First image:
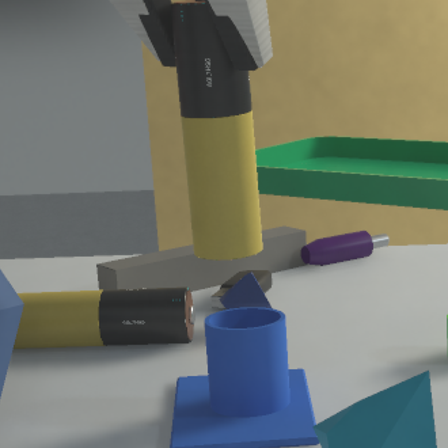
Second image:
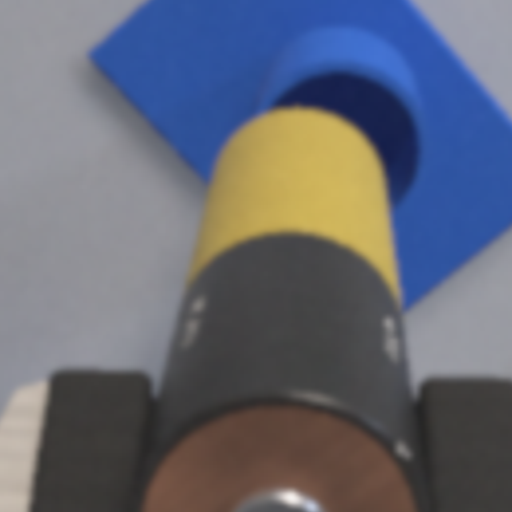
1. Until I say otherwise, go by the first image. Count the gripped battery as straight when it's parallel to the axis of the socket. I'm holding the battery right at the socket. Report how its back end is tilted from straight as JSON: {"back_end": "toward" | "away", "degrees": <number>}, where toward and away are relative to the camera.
{"back_end": "toward", "degrees": 2}

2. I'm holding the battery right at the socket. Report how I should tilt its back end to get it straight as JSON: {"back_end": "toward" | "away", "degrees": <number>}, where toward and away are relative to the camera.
{"back_end": "away", "degrees": 2}

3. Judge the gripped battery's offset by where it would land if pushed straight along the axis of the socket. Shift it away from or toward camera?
Toward

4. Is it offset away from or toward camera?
Away

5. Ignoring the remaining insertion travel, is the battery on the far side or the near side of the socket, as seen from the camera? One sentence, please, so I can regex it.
It is on the far side.

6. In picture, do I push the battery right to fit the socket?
Yes

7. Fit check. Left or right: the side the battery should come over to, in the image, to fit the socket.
Right
